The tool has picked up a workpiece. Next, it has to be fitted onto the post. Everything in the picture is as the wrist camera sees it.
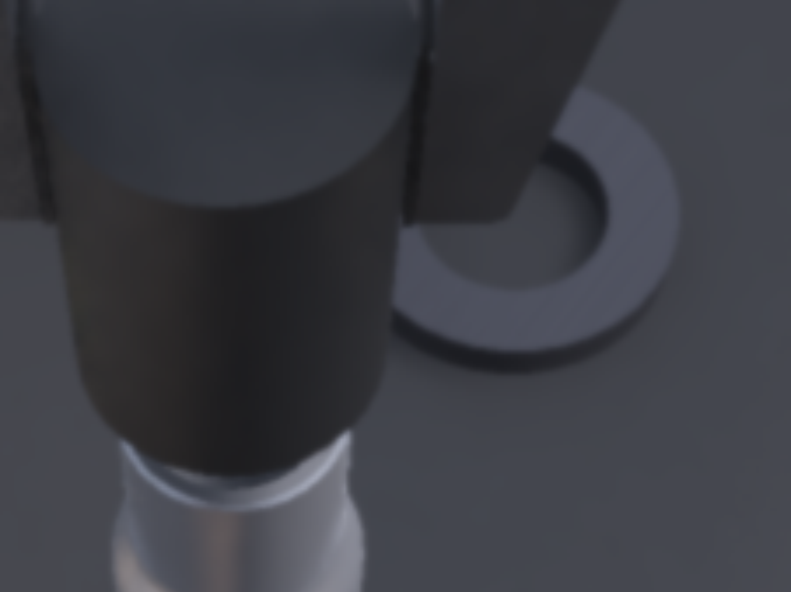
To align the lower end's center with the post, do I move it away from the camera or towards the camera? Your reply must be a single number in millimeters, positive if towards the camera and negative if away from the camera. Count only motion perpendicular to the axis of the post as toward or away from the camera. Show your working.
Lower end at [231, 342], post at [233, 404]
Gap along the axis ≈ 9.4 mm
Pushed straight on, it lands at [233, 415]
Its miss has a component of 10.3 px towards the camera
Scale that way ≈ 10.98 px/mm
Offset = 10.3 / 10.98 = 0.9 mm
Final answer: -0.9
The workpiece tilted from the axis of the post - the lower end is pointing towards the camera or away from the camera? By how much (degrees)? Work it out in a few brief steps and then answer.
Lower end at [231, 342]
20 mm back along its center line: [227, 154]
If it were straight, that would be at [227, 154]
The difference has a component of 0.0 px away from the camera
At about 12.78 px/mm, that's 0.0 / 12.78 = 0.0 mm
Its rear end leans asin(0.0 / 20) = 0° that way
Final answer: 0°
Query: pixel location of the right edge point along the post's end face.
[351, 401]
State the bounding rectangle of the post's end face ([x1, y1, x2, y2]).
[116, 304, 351, 508]
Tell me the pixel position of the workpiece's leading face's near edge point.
[235, 479]
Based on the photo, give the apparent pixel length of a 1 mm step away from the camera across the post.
11.0
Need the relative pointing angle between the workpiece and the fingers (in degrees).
0
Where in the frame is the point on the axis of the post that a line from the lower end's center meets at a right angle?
[232, 331]
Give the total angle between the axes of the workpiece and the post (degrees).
0
